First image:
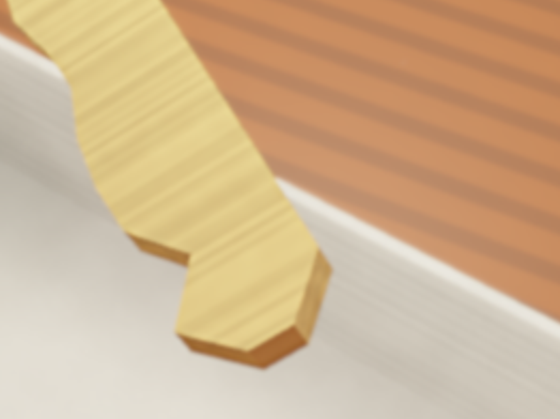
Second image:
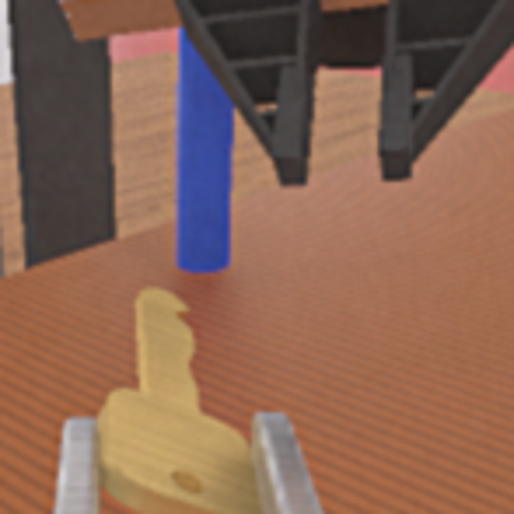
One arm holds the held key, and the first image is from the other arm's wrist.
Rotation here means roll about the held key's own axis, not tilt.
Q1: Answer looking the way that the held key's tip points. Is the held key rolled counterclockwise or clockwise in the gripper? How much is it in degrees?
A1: 25.8° clockwise
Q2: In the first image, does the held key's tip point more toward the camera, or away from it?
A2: Toward
